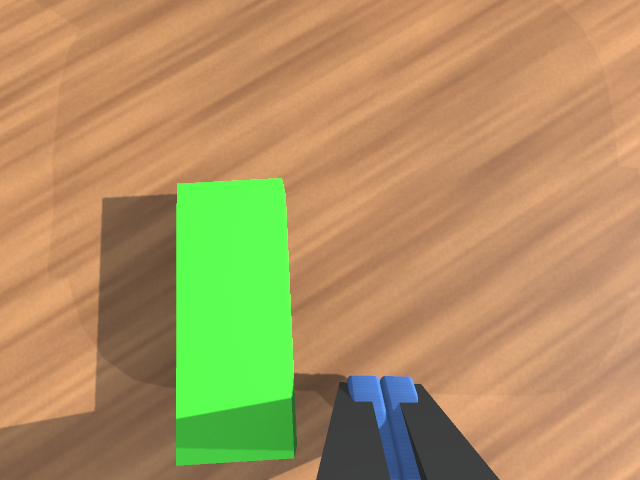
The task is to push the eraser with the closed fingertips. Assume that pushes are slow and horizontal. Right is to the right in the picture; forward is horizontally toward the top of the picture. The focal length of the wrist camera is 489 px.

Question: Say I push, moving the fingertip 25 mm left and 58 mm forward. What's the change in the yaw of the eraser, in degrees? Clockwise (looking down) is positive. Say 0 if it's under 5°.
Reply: -14

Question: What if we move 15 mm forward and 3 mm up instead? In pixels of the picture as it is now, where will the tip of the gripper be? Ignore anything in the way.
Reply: (377, 328)
